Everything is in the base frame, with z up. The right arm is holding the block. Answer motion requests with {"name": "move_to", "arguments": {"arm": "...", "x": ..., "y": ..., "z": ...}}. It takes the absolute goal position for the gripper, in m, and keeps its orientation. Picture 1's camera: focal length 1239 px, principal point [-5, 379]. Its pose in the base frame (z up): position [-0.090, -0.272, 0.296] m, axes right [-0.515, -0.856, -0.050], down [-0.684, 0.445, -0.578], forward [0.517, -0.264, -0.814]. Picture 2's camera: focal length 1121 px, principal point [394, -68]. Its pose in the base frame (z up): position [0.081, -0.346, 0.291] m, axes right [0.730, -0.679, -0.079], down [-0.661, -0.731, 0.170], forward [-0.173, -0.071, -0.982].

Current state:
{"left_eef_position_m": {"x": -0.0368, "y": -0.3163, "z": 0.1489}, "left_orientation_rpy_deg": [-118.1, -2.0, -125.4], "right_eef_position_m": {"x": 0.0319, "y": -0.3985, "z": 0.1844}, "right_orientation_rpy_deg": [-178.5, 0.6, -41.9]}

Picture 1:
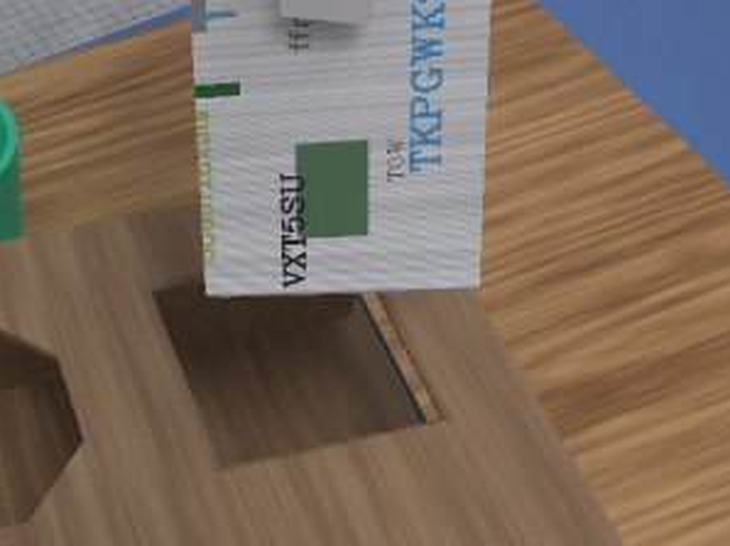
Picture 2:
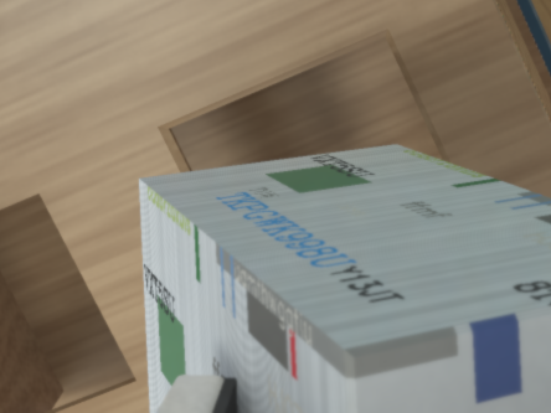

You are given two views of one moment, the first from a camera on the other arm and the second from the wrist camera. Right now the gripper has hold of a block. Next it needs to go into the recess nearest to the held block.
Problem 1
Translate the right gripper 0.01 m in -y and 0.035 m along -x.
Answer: {"name": "move_to", "arguments": {"arm": "right", "x": -0.0031, "y": -0.4085, "z": 0.1844}}

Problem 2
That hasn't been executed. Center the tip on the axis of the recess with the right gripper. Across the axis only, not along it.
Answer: {"name": "move_to", "arguments": {"arm": "right", "x": 0.0361, "y": -0.3979, "z": 0.1844}}
